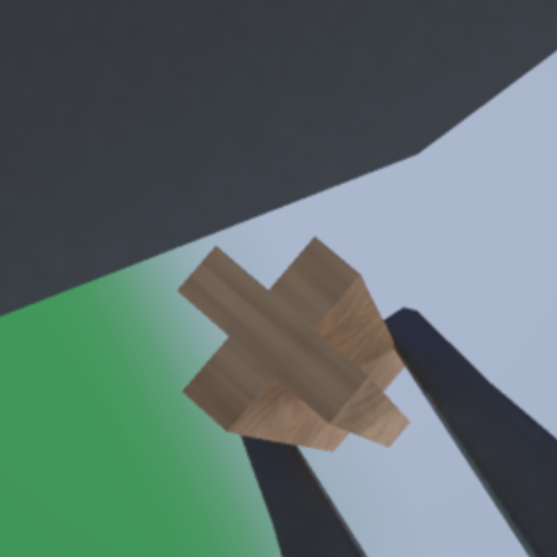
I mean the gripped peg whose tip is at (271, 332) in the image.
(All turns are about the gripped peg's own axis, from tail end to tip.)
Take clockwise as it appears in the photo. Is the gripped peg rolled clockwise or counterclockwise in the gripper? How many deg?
counterclockwise, 16°
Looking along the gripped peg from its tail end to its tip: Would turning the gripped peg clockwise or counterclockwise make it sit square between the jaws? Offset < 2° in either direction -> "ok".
counterclockwise
